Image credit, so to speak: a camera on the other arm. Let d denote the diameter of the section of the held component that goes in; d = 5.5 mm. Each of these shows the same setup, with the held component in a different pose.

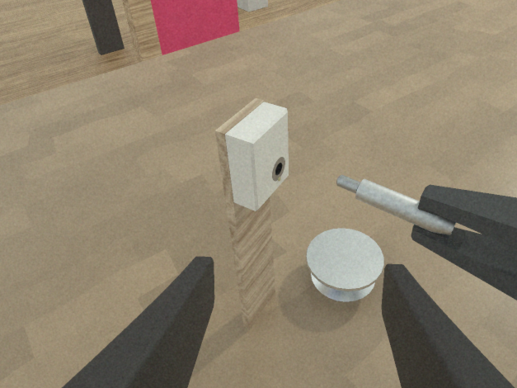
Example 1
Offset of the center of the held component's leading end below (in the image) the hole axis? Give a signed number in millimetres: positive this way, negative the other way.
-4
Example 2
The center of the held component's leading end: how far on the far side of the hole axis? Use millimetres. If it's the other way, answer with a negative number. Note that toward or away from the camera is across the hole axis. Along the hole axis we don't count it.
10

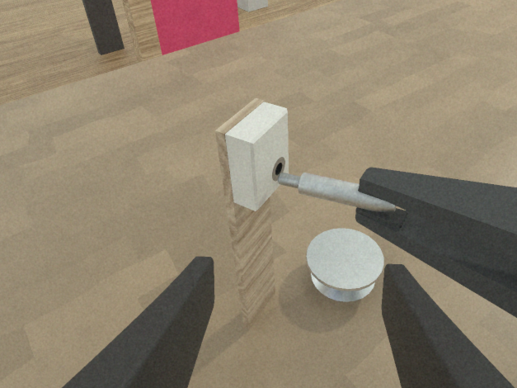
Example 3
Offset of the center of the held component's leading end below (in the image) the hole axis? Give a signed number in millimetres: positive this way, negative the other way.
4
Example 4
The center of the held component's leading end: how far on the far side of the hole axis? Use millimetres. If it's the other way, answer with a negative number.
-2

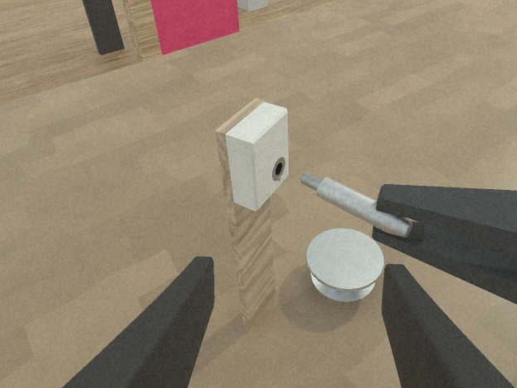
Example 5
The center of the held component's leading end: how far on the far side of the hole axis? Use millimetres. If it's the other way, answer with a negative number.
4
